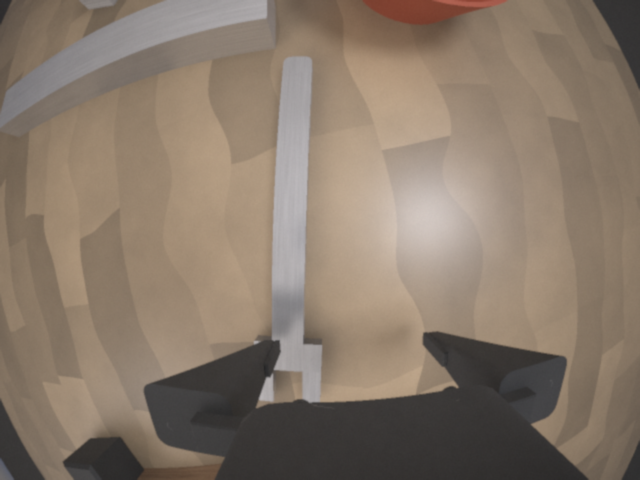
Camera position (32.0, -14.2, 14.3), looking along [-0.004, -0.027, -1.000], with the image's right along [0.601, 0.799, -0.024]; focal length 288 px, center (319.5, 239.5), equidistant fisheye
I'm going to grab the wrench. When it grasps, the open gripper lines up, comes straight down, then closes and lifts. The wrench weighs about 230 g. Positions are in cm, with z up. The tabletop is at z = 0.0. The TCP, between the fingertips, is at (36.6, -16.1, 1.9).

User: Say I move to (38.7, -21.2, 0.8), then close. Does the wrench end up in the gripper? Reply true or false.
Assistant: false

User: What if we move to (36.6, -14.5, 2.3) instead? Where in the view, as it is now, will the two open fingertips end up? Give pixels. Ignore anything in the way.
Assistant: (307, 329) and (452, 319)
